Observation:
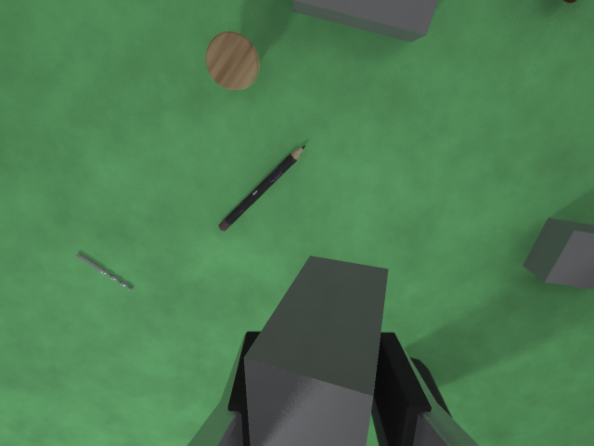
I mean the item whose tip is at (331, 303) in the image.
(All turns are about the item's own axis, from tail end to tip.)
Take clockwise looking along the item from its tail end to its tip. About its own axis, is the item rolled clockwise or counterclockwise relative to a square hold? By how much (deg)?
counterclockwise, 19.2°
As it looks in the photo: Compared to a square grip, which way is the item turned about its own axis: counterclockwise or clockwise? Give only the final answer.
clockwise
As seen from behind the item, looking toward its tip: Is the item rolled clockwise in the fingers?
no
